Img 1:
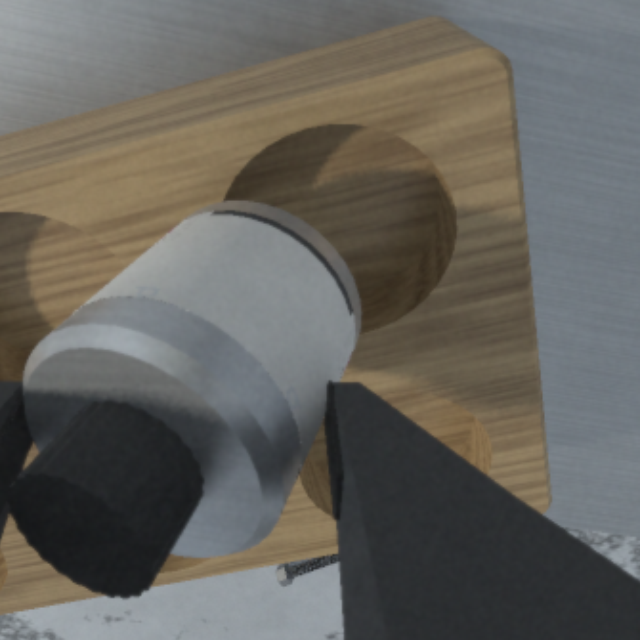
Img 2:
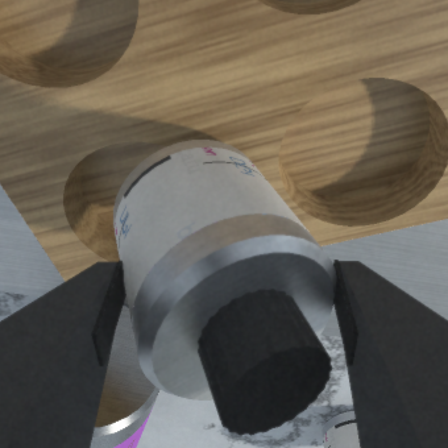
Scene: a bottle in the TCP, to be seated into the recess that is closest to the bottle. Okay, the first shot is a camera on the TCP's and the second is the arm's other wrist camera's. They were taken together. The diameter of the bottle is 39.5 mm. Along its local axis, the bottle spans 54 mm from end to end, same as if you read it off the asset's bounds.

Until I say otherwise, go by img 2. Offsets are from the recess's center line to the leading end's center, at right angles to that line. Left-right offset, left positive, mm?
-11 mm
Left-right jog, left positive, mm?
11 mm
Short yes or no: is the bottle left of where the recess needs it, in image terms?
No
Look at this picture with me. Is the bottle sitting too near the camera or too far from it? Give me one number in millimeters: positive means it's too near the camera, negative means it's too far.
+12 mm
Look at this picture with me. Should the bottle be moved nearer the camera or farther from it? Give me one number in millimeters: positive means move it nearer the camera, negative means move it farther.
-12 mm
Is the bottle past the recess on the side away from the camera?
No
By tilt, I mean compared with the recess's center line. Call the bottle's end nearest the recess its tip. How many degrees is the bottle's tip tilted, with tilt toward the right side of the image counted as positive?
-20°
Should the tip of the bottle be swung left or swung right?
It should be swung right.
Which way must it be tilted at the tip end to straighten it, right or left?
right
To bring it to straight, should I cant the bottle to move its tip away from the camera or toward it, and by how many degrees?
Tip toward the camera, 7°
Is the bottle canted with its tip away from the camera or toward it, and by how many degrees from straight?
Tip away from the camera, 7°
